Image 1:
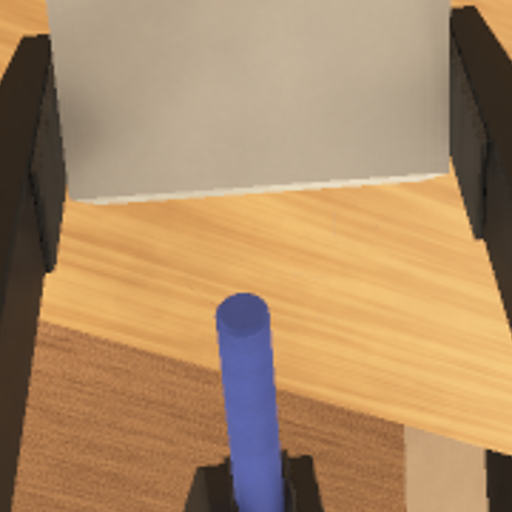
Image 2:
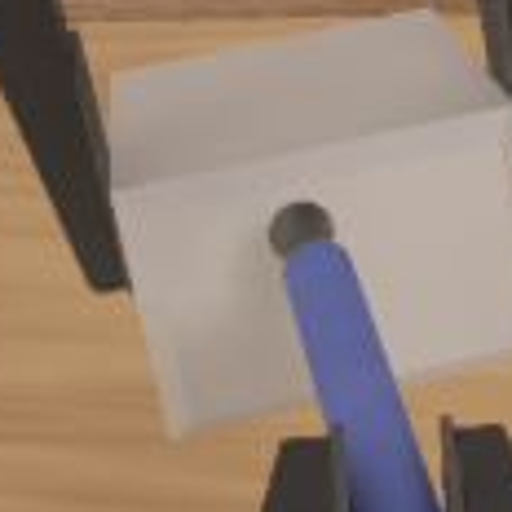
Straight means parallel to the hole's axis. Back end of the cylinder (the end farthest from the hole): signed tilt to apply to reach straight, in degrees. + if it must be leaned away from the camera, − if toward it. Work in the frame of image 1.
-10.2°
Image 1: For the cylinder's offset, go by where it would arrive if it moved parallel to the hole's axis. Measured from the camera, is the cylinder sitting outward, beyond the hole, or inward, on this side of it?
Inward
